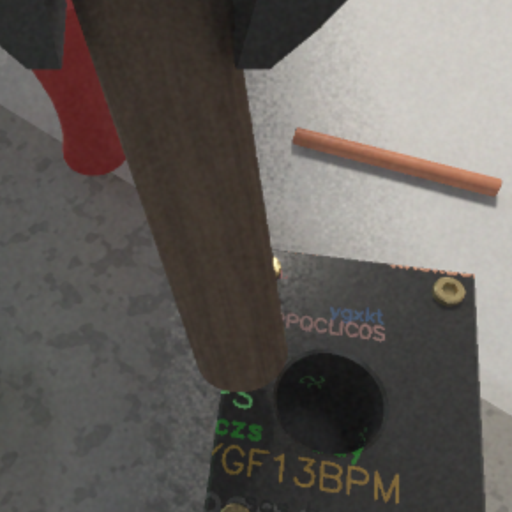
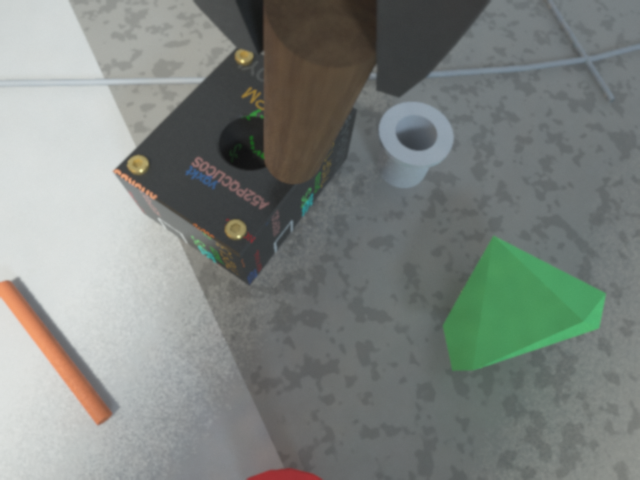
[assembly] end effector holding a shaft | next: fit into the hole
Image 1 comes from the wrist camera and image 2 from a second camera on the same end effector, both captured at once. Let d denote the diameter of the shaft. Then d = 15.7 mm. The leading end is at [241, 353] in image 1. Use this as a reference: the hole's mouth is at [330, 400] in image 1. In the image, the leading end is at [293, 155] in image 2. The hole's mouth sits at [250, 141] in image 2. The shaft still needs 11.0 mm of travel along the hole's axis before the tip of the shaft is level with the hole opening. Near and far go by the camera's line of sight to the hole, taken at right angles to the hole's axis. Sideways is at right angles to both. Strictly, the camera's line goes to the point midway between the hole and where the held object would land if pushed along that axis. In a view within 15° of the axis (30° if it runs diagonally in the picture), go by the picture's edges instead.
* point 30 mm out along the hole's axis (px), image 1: [369, 335]
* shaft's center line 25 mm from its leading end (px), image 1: [215, 252]
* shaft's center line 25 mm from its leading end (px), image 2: [300, 126]
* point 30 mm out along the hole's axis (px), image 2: [239, 70]
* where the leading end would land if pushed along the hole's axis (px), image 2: [293, 175]
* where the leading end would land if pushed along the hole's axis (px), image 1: [237, 375]

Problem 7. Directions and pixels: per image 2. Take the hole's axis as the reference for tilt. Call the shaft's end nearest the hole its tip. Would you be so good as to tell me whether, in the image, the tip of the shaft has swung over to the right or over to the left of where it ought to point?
It has swung 2° over to the left.

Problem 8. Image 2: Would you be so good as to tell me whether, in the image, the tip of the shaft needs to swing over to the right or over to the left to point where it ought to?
It needs to swing 2° over to the right.

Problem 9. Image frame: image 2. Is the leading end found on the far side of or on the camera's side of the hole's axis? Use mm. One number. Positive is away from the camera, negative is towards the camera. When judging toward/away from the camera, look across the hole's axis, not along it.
-13

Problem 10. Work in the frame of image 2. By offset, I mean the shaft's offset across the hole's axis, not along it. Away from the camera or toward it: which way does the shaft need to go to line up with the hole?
away

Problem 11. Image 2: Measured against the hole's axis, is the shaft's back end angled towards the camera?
yes

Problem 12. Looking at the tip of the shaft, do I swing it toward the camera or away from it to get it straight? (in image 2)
Toward

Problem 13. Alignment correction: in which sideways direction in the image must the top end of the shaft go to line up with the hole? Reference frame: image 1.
Right

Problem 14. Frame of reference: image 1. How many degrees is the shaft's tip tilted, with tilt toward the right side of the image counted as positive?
15°
